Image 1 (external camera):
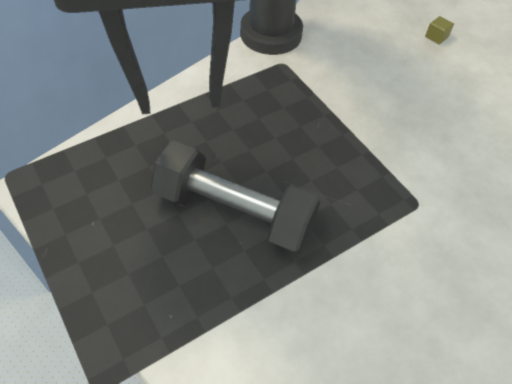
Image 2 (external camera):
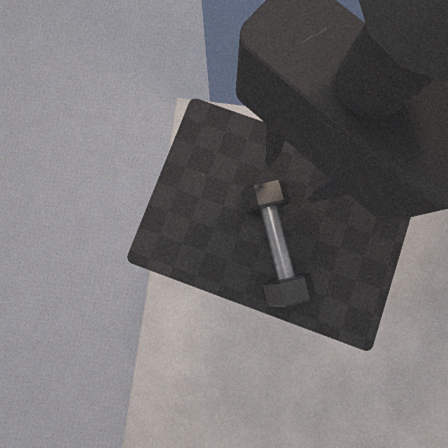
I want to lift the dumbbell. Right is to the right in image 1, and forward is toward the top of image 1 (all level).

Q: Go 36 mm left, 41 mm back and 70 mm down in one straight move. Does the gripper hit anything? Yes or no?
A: Yes
